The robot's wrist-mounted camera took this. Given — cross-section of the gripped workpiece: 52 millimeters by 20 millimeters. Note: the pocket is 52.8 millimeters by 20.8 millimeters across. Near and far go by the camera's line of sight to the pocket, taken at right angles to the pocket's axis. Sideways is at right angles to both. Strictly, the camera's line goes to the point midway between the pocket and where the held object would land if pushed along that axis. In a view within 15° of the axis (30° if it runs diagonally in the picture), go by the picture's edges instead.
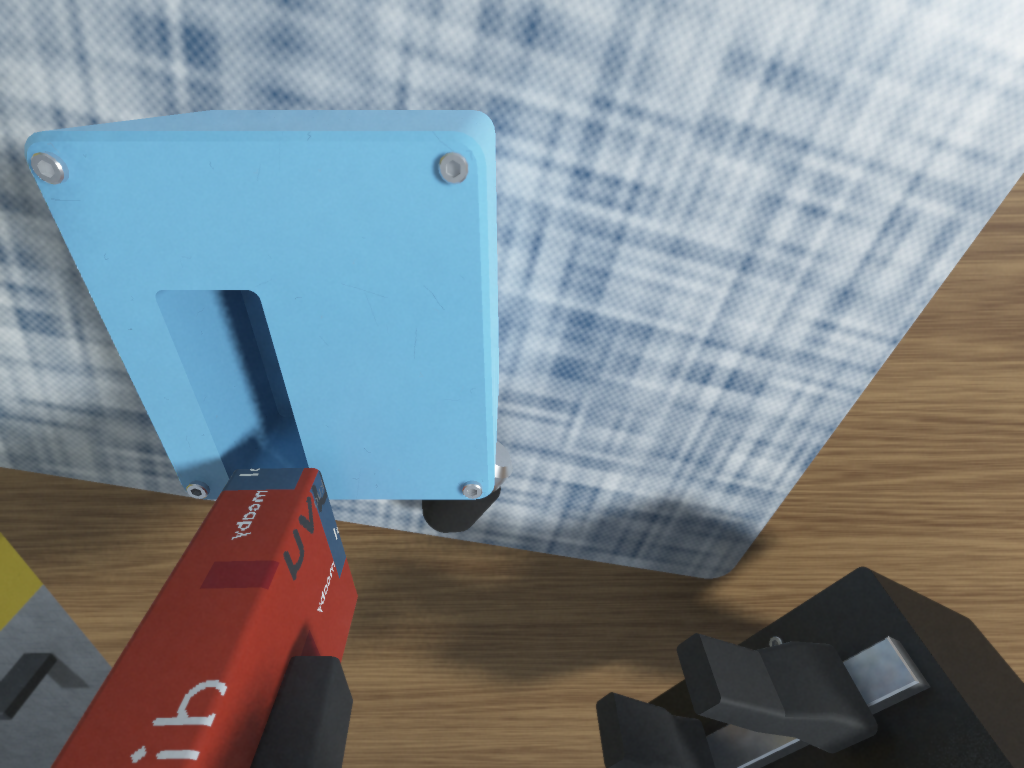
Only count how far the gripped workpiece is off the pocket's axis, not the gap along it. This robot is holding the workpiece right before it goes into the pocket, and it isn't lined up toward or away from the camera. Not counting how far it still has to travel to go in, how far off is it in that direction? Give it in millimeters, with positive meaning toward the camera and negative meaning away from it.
-29.5 mm
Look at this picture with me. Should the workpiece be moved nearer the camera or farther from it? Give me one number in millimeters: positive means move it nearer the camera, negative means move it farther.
+29.5 mm
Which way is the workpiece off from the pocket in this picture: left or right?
right
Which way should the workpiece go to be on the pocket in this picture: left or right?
left
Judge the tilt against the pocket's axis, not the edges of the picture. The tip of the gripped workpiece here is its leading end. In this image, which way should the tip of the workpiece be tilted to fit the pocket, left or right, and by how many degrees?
Right, 2 degrees
